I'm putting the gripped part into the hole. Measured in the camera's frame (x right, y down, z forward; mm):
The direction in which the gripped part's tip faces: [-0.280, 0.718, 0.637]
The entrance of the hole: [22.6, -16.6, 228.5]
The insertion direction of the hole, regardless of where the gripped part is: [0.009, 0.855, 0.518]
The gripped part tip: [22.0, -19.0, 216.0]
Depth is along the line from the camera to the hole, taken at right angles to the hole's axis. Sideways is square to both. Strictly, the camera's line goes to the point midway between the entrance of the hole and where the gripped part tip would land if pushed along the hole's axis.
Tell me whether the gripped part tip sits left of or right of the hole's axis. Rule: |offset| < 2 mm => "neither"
neither

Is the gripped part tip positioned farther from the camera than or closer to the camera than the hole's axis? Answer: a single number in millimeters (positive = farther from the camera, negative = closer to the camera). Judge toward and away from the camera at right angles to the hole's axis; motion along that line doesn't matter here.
-9.5

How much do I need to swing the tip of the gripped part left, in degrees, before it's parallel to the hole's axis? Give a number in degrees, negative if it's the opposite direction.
-18

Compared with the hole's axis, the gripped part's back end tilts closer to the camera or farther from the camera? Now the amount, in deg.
closer, 9 degrees
